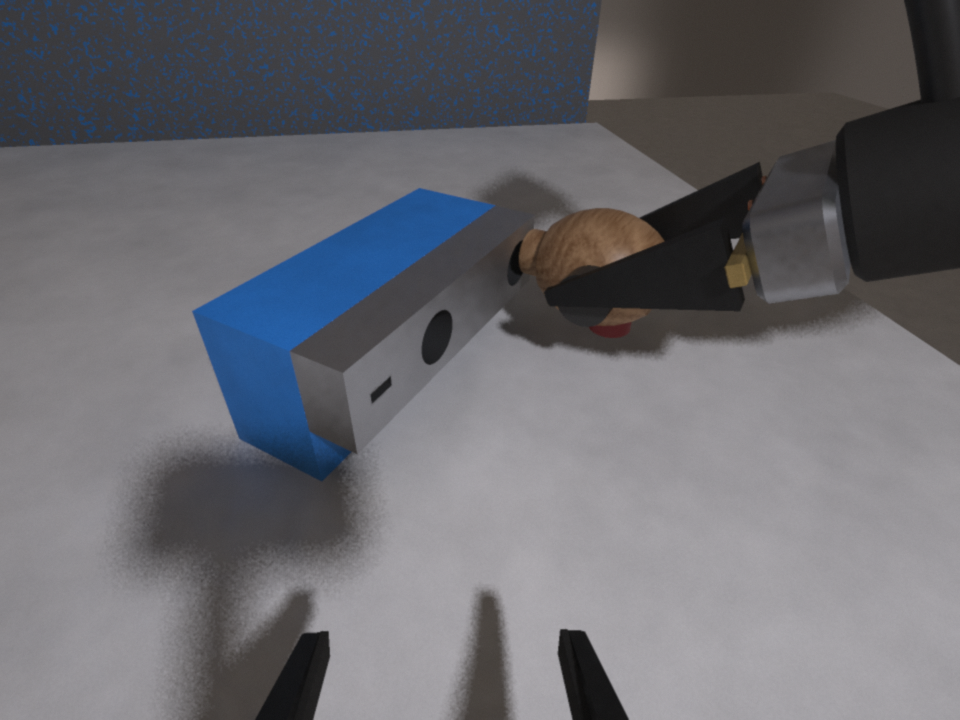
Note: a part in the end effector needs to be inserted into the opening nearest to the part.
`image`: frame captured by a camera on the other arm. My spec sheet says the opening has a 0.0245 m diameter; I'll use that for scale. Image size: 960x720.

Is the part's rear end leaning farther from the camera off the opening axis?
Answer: no

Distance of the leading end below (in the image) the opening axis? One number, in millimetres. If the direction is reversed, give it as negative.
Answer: -7.7

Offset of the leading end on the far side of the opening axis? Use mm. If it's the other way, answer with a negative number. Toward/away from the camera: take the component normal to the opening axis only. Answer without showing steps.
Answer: 9.2

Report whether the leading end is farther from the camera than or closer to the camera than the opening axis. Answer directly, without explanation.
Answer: farther
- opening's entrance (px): [517, 263]
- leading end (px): [528, 250]
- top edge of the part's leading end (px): [534, 229]
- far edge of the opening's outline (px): [525, 265]
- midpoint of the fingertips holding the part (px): [577, 267]
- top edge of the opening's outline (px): [523, 240]
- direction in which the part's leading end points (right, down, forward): [-0.86, -0.30, 0.42]
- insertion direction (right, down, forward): [-0.87, -0.31, 0.37]

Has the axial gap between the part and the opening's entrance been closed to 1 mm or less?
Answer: yes
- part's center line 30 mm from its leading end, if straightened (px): [581, 264]
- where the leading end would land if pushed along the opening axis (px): [527, 250]
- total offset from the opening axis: 12.0 mm
